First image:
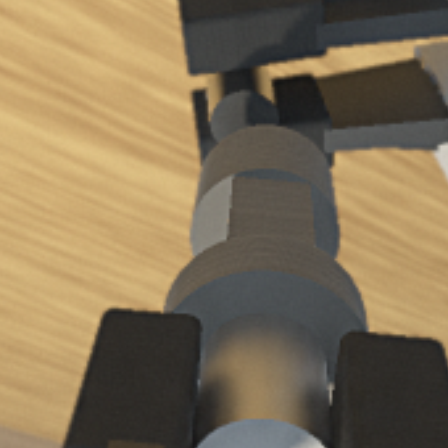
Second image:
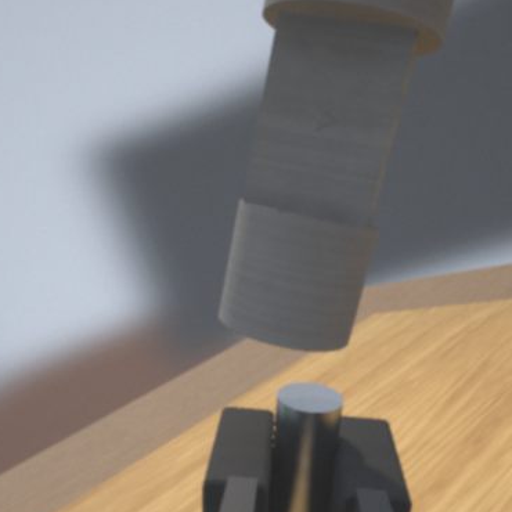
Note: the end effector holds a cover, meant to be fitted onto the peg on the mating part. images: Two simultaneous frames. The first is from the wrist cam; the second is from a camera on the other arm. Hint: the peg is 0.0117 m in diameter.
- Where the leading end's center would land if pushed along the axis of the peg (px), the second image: [277, 398]
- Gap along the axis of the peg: 12.9 mm
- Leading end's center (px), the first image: [265, 188]
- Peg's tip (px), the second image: [310, 396]
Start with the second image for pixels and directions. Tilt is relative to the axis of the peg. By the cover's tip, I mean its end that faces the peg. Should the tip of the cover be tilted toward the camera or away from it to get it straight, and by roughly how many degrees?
Away from the camera, 5°
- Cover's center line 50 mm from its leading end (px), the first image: [263, 352]
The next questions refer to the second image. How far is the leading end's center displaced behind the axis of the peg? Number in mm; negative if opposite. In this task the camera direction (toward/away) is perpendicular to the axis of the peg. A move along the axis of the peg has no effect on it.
-2.1
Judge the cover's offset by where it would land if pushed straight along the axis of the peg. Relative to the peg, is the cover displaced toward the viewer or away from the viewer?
Toward the viewer
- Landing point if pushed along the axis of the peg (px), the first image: [258, 150]
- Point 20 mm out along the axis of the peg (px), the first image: [253, 180]
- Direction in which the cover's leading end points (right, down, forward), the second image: [-0.18, 0.93, 0.32]
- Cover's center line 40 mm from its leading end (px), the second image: [343, 61]
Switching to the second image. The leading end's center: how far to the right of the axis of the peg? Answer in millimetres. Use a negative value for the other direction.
-5.7
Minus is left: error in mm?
-5.7 mm
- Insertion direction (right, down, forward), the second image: [-0.04, 0.92, 0.39]
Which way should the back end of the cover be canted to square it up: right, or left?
It should be canted left.
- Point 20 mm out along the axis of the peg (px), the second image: [322, 287]
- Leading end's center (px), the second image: [283, 329]
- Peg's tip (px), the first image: [244, 122]
